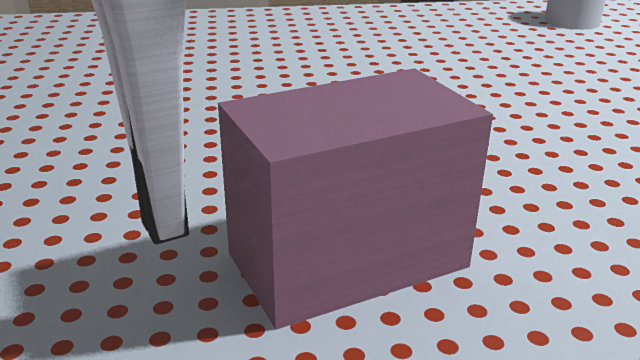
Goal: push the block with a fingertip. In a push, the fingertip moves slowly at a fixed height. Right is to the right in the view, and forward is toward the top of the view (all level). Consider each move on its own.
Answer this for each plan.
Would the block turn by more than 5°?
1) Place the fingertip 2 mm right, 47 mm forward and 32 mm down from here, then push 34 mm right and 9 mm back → Yes
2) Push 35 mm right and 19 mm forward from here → No
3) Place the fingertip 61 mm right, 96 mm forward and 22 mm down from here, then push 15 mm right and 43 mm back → Yes
